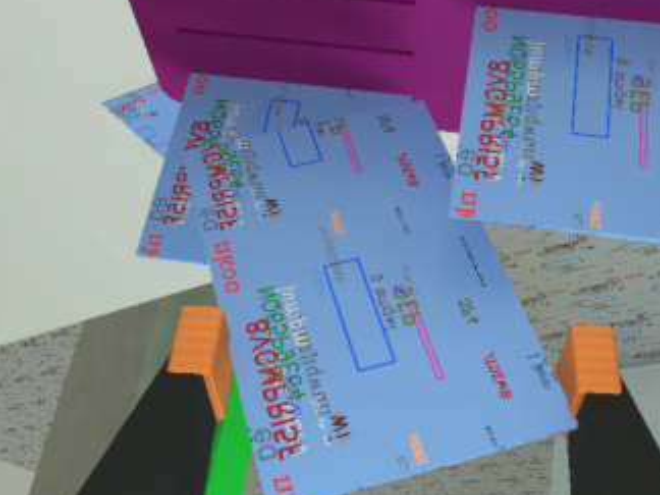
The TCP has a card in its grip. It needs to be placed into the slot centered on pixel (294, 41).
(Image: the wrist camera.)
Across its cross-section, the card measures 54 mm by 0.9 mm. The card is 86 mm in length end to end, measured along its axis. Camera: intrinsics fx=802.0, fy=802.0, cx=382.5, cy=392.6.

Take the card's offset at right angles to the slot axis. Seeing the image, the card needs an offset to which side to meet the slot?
The left
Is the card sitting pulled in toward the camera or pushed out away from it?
Pushed out away from the camera, 1 mm.
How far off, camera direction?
1 mm too far from the camera.
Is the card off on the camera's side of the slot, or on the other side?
the other side
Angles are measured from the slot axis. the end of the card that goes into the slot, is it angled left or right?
left
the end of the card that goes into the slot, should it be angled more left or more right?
right
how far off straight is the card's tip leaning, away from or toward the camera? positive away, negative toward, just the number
+15°
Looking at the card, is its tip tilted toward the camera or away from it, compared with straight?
away
